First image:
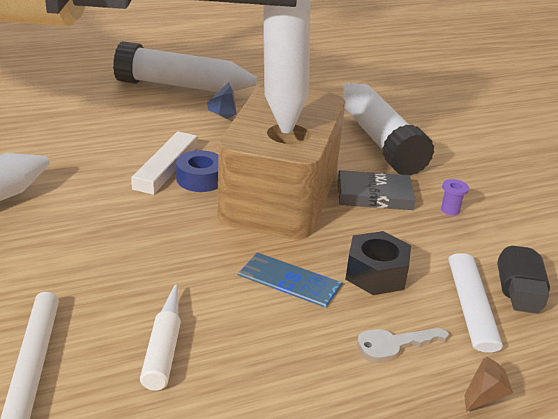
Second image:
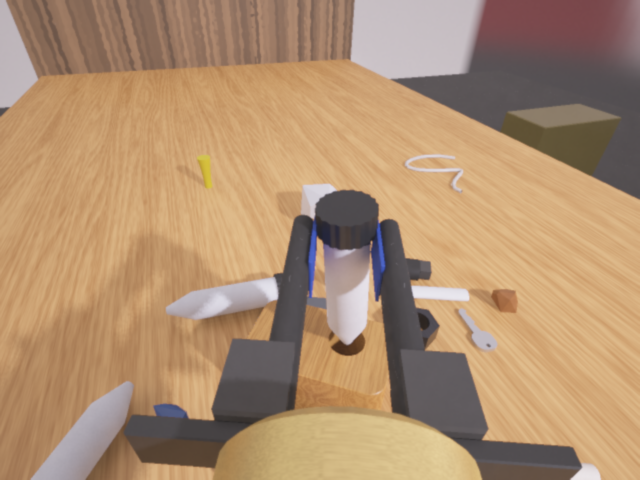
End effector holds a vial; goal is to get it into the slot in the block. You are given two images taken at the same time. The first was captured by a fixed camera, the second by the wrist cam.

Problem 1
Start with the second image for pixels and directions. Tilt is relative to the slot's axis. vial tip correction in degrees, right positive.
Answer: -3.6
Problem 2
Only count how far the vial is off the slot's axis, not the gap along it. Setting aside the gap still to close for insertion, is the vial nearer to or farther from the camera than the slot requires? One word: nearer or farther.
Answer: nearer
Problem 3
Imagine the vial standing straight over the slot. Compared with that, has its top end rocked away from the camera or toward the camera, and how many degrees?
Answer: Toward the camera, 4.4 degrees.
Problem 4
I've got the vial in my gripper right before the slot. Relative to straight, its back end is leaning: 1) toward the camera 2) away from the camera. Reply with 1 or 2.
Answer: 1
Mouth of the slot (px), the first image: [288, 133]
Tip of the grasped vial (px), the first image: [286, 131]
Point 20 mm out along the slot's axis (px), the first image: [291, 102]
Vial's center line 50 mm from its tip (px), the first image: [286, 46]
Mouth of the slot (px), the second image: [346, 340]
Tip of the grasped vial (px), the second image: [347, 340]
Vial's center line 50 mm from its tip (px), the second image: [346, 291]
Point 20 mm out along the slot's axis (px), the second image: [348, 320]
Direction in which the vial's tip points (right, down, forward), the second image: [0.06, 0.76, 0.65]
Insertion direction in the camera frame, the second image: [-0.01, 0.80, 0.60]
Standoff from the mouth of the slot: 1.6 mm
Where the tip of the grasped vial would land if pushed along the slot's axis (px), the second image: [346, 341]
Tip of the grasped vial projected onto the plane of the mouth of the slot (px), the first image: [286, 133]
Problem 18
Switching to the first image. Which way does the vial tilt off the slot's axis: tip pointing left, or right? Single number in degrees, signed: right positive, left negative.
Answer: 4.2
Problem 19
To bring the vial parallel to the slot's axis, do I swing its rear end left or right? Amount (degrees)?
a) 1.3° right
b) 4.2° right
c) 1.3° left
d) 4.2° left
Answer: b
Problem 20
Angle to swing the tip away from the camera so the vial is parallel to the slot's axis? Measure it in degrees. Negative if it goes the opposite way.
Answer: 3.8
